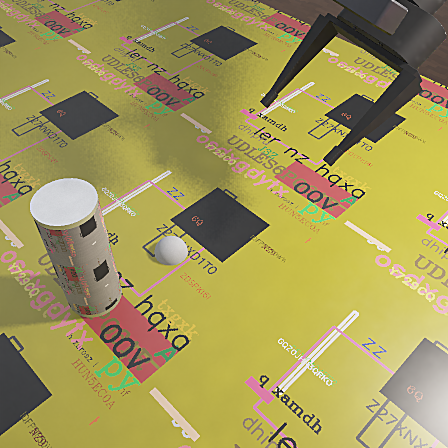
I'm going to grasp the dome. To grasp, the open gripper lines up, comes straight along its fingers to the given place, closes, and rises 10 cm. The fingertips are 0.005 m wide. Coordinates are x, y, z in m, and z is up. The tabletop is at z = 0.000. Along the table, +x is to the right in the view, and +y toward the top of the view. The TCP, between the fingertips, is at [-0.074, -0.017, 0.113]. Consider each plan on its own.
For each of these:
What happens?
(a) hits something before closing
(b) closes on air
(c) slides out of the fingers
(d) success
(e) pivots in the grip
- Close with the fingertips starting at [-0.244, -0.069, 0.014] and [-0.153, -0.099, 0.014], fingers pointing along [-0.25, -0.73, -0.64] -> c
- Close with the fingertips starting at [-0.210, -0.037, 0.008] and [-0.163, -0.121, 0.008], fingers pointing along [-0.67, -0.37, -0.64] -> c
